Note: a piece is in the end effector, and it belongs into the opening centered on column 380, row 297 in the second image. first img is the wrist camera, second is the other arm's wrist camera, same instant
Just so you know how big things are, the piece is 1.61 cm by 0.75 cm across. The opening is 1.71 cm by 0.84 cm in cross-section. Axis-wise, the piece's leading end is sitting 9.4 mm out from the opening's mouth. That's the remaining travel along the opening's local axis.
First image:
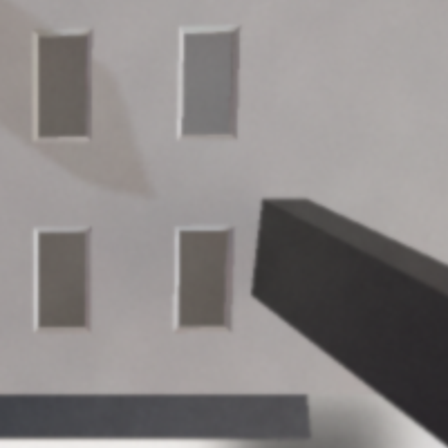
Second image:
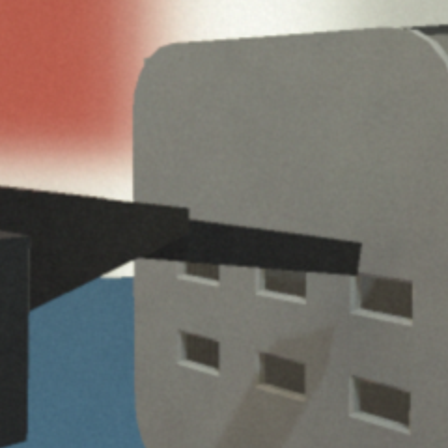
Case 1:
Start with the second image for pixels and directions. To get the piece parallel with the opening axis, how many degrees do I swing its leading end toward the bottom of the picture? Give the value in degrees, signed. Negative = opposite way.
-7
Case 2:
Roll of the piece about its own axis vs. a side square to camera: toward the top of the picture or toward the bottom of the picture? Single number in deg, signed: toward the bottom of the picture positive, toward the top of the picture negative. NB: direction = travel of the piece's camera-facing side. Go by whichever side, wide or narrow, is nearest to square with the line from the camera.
2
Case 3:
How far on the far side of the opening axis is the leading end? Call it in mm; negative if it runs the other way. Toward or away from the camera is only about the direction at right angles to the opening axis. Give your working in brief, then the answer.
Leading end at (331, 254), opening at (380, 297)
Gap along the axis ≈ 9.4 mm
Pushed straight in, it lands at (360, 251)
Its miss has a component of 12.5 px to the far side
Scale that way ≈ 3.24 px/mm
Offset = 12.5 / 3.24 = 3.9 mm
=> 3.9
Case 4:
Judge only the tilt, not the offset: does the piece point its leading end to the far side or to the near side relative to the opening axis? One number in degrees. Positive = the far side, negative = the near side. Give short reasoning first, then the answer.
If it were straight, the piece would be seen about 45° from end-on
It's seen about 33° from end-on
Its back end leans 45 - 33 = 12° to the near side, so its leading end points to the far side
=> 12
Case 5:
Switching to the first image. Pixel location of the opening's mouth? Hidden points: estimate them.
(203, 279)
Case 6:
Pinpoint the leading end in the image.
(275, 245)
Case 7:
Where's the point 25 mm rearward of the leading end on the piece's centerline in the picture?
(344, 288)
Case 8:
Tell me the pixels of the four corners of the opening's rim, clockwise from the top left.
(180, 230), (229, 230), (226, 328), (178, 328)
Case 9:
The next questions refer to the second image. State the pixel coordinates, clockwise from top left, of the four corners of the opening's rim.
(353, 274), (410, 284), (409, 321), (352, 310)
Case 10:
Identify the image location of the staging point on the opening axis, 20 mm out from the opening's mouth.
(318, 308)
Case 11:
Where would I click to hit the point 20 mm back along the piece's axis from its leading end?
(280, 249)
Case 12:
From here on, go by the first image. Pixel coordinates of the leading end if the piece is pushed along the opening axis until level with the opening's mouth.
(262, 242)
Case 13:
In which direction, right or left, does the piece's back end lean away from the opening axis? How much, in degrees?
10 degrees right
